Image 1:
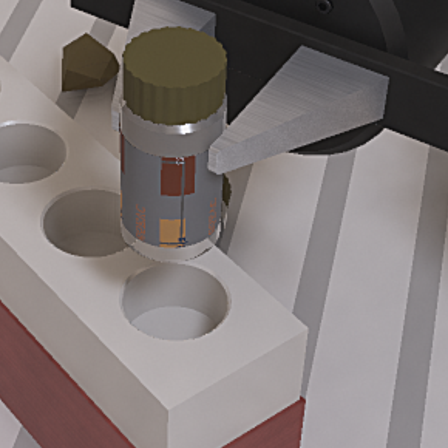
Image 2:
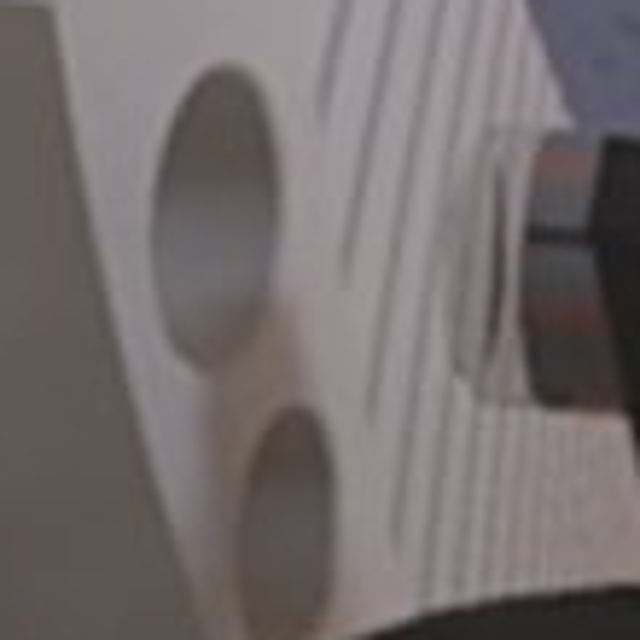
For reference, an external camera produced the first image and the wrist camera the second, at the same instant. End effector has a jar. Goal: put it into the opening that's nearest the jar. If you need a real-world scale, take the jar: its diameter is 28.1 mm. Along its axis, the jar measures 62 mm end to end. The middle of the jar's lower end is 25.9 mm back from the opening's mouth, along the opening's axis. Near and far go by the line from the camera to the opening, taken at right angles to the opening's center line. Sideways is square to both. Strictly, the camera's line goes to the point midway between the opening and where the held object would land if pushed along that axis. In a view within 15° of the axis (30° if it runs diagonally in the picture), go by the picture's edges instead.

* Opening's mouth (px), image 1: x=175, y=298
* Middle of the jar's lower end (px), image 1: x=170, y=232
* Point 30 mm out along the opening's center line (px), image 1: x=177, y=224
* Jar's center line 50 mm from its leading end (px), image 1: x=173, y=92
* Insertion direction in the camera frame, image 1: [0.01, 0.76, 0.65]
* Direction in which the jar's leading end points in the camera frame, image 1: [0.01, 0.76, 0.65]
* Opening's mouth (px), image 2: x=226, y=221
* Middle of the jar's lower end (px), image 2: x=477, y=263
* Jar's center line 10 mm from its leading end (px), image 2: x=578, y=271
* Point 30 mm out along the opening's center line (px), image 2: x=514, y=253
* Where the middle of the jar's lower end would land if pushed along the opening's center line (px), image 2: x=232, y=235
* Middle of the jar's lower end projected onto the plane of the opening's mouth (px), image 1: x=168, y=296
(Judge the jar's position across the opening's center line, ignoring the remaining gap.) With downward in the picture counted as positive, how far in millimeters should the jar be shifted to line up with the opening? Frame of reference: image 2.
-1.3 mm
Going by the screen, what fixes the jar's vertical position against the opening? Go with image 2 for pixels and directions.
Bring it higher
